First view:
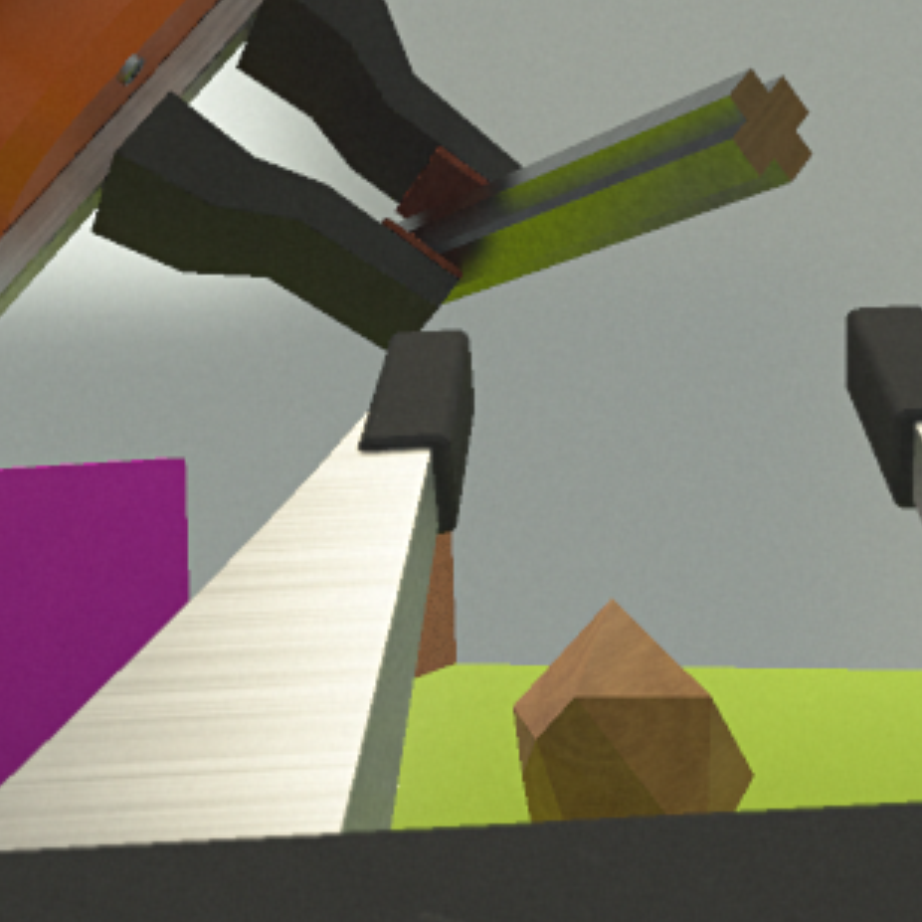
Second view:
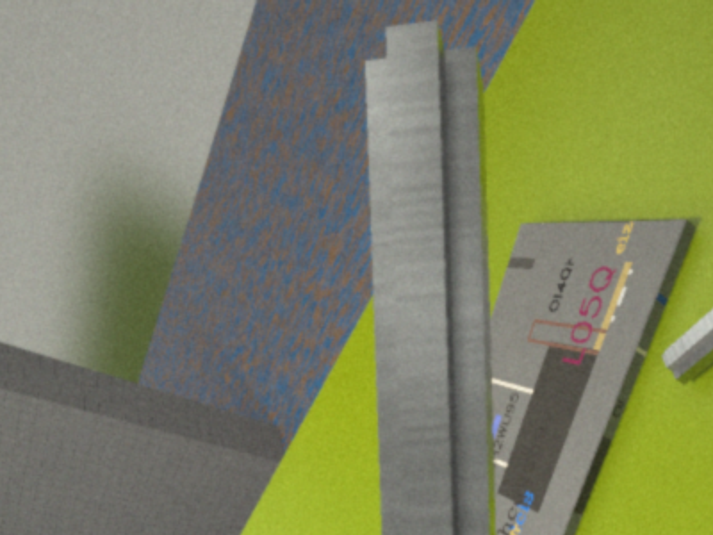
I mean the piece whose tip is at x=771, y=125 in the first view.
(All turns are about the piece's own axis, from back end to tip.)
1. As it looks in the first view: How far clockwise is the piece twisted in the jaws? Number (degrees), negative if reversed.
6
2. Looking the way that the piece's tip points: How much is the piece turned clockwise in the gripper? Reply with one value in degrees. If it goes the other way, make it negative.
-6
